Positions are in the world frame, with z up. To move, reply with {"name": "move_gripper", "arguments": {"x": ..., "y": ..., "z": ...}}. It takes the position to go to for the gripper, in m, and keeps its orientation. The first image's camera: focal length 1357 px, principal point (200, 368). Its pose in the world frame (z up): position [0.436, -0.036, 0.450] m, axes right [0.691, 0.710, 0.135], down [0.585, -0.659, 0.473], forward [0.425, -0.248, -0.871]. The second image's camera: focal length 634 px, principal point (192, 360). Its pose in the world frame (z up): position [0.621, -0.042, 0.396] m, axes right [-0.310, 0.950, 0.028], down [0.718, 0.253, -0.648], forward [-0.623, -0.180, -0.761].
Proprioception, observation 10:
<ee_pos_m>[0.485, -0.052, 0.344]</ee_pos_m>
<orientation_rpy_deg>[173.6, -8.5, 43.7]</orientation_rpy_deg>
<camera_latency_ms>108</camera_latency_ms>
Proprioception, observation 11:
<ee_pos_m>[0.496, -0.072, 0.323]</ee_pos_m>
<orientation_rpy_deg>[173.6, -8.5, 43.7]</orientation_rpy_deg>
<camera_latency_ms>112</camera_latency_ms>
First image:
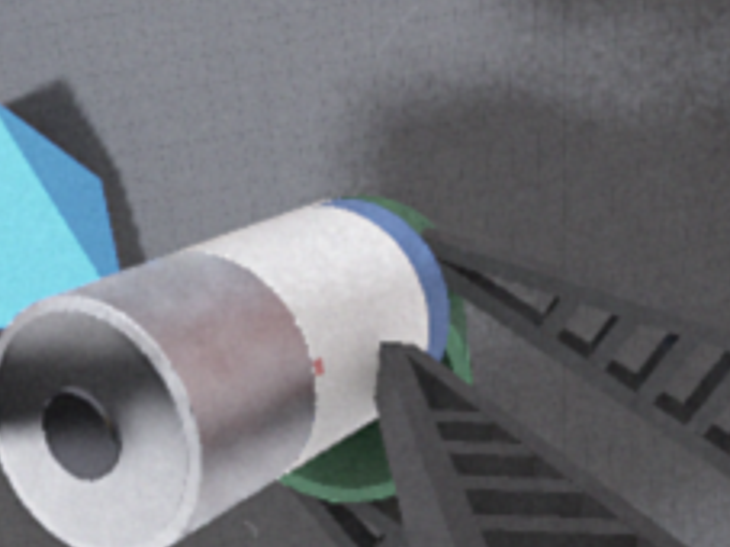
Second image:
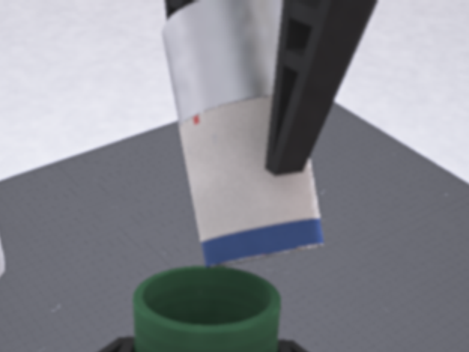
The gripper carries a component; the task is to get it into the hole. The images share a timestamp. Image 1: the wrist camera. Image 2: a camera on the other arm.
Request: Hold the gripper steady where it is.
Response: {"name": "move_gripper", "arguments": {"x": 0.496, "y": -0.072, "z": 0.323}}
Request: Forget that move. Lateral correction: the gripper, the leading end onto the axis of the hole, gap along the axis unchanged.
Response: {"name": "move_gripper", "arguments": {"x": 0.505, "y": -0.082, "z": 0.325}}
